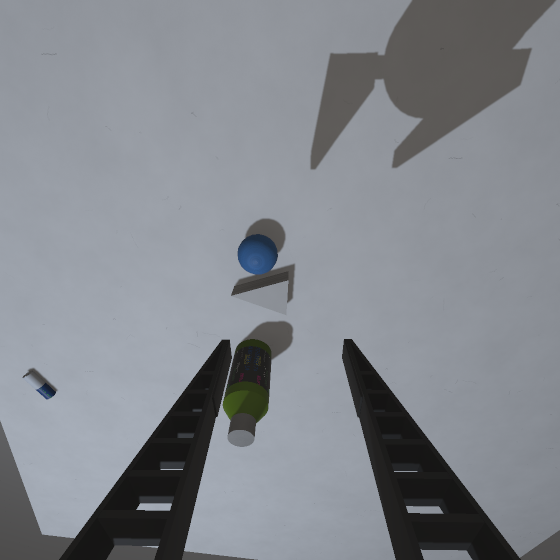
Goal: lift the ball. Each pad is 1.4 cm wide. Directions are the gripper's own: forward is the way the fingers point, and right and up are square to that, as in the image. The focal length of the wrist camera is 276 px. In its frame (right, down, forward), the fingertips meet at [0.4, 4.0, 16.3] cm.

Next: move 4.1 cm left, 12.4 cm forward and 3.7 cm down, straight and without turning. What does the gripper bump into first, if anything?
Nothing

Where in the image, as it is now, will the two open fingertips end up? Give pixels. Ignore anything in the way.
[215, 296] and [278, 296]

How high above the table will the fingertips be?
5.5 cm

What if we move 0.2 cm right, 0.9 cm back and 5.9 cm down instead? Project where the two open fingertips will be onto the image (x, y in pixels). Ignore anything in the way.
[240, 426] and [341, 427]

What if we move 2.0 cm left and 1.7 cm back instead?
[188, 369] and [311, 369]

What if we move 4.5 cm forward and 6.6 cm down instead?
[247, 373] and [325, 373]

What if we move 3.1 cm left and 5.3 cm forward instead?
[203, 302] and [289, 301]

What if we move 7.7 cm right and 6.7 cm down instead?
[350, 423] and [446, 423]

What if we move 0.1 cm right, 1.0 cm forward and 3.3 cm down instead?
[240, 375] and [337, 375]

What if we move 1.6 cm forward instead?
[235, 332] and [338, 331]

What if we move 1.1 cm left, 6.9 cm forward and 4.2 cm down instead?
[237, 332] and [311, 332]
